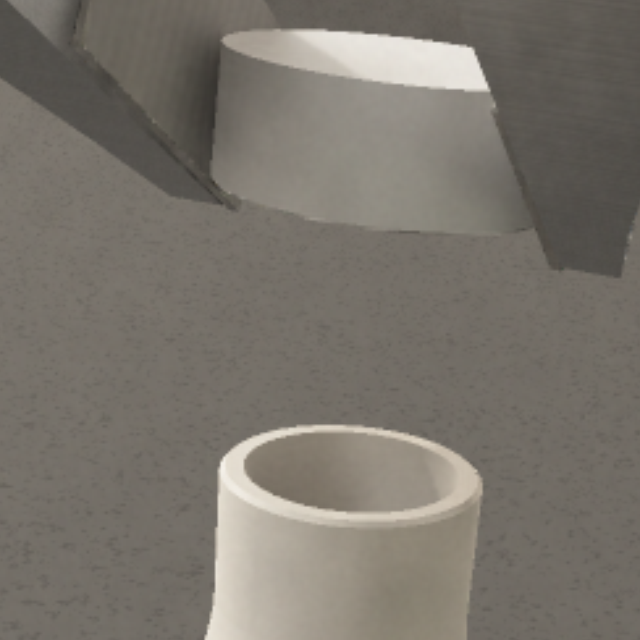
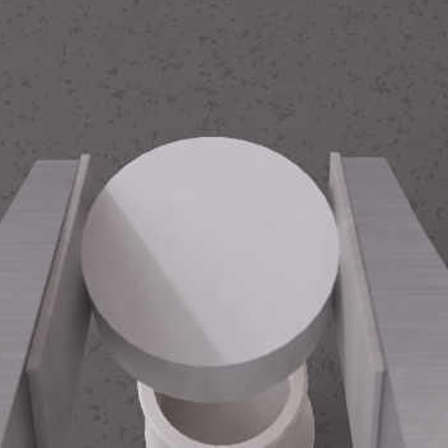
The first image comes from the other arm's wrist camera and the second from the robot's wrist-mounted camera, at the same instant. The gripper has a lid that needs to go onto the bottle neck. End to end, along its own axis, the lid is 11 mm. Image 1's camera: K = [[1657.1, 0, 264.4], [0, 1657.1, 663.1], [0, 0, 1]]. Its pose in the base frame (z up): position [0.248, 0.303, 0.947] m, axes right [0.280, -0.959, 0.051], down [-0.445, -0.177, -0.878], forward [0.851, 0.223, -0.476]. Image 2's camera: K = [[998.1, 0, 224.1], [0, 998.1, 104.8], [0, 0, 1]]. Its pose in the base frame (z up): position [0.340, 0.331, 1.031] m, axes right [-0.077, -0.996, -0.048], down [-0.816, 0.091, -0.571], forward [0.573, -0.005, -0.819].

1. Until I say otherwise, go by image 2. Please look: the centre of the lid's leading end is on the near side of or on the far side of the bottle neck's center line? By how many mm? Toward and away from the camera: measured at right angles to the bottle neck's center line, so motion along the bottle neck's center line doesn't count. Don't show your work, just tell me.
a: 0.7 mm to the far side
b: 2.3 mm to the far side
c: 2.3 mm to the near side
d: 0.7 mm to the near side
b
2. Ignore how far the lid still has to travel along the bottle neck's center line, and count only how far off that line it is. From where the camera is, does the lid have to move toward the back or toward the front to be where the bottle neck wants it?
front
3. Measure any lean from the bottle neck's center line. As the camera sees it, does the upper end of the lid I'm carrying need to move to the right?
No
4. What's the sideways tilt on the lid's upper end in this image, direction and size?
Right, 2°
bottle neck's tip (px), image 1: [351, 469]
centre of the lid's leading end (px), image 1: [380, 193]
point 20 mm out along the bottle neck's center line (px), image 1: [368, 260]
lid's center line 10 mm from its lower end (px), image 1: [396, 75]
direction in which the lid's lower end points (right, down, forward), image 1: [-0.10, 0.88, 0.46]
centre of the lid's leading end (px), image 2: [211, 286]
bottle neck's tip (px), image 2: [222, 374]
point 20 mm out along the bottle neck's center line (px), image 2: [214, 321]
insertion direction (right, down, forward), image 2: [0.05, 0.57, 0.82]
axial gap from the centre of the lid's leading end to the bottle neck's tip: 25.5 mm
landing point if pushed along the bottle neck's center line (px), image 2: [222, 359]
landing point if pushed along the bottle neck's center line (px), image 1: [358, 461]
